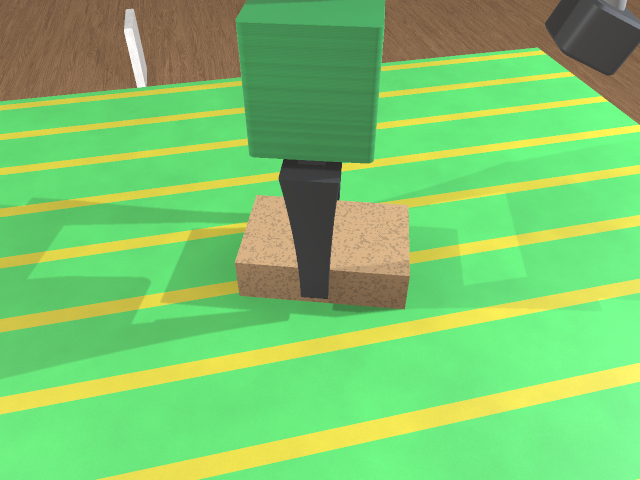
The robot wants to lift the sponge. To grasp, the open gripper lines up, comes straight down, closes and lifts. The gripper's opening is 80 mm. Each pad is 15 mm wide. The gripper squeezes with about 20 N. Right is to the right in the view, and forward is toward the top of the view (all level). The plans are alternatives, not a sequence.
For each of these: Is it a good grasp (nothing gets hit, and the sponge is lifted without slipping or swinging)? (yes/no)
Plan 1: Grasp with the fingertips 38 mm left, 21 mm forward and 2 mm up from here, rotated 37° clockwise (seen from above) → no
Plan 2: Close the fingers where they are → yes
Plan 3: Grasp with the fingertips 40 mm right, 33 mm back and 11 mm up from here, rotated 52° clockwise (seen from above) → no
